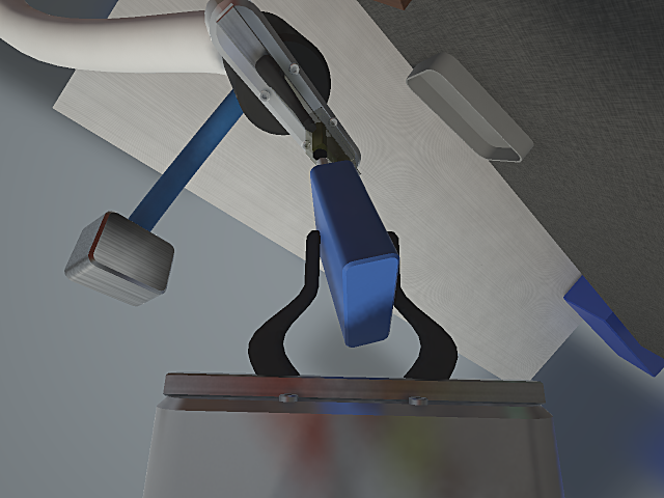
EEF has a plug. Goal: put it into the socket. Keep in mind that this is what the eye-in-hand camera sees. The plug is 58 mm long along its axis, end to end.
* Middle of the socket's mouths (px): (333, 171)
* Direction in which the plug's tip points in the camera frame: [-0.23, -0.70, 0.67]
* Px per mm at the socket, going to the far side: 2.0
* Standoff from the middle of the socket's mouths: 7 mm
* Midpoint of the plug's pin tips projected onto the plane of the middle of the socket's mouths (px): (323, 170)
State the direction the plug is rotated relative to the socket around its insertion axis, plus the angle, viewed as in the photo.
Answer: clockwise, 30°
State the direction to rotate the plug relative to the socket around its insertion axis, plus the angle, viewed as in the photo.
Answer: counterclockwise, 30°
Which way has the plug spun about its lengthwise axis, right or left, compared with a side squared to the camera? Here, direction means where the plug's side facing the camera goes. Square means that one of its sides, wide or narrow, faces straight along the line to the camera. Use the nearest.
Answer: Right
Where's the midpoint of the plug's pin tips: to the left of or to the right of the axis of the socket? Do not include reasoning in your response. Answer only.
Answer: Left
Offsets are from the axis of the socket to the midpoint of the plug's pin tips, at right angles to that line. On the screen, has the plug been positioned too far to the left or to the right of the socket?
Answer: It has been positioned too far to the left.
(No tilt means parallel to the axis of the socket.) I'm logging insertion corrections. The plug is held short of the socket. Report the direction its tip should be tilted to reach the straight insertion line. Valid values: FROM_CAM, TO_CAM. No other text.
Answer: TO_CAM
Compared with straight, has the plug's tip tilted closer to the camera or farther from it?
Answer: Farther from the camera.
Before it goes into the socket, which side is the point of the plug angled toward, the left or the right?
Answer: It's angled toward the left.
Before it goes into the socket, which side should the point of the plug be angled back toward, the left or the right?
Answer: It should be angled back toward the right.
